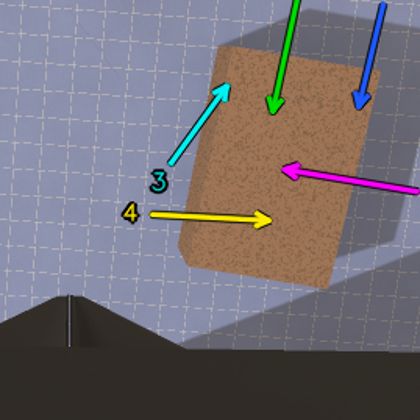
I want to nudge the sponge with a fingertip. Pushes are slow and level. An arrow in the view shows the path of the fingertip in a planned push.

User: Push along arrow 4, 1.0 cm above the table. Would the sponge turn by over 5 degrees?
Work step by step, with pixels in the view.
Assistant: The push goes from (152, 214) to (268, 220).
In the view, it goes mostly right.
The center of mass is at (272, 165).
The push's line passes below the center of mass.
Pushing right, below the center of mass, turns it counterclockwise.
Answer: Yes.
